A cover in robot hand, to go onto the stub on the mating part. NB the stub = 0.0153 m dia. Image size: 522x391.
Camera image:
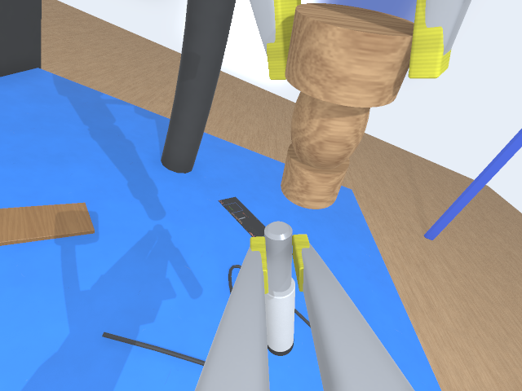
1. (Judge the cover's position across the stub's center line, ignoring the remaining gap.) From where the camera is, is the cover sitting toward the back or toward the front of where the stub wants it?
front

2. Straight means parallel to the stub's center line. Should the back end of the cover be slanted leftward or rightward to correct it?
It should be slanted leftward.

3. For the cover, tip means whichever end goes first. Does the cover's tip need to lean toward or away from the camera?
It needs to lean toward the camera.

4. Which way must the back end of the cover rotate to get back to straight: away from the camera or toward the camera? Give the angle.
Away from the camera, 7°
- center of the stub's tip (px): (278, 227)
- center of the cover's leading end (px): (308, 189)
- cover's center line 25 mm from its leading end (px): (321, 145)
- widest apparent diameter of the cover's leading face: 57 px
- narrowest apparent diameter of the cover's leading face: 35 px
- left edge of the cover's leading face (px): (280, 185)
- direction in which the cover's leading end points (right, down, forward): [-0.11, 0.74, 0.66]
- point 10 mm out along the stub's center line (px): (278, 213)
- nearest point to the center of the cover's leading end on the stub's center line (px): (277, 187)
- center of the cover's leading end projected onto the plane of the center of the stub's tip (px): (306, 231)
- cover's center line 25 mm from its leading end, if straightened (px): (311, 141)
